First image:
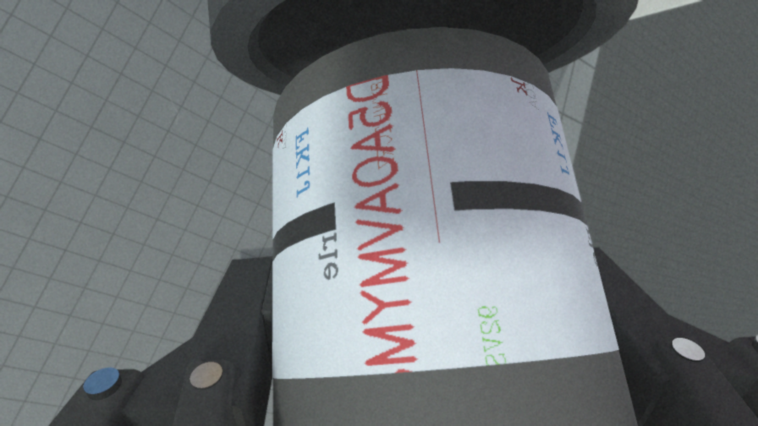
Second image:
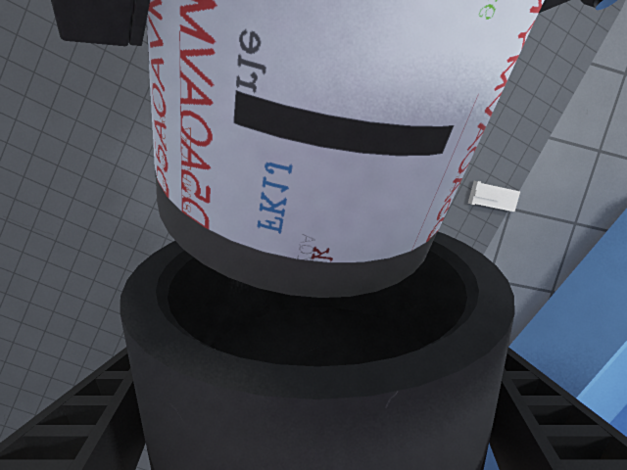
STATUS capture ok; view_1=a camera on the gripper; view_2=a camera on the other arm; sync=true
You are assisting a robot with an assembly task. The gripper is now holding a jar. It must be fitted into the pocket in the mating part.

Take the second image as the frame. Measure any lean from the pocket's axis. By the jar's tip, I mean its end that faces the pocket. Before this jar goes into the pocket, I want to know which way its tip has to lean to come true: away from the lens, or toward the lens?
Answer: Toward the lens
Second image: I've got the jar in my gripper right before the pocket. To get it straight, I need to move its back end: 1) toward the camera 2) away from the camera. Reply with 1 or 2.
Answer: 2
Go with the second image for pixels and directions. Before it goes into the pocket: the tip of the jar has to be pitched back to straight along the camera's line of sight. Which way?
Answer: Toward the lens
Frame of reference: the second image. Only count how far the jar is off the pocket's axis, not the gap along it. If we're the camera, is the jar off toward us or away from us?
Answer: away from us
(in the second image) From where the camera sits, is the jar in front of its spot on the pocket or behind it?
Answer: behind
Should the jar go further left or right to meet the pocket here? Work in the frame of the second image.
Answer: right
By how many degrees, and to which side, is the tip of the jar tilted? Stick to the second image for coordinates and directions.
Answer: 10.4° to the left
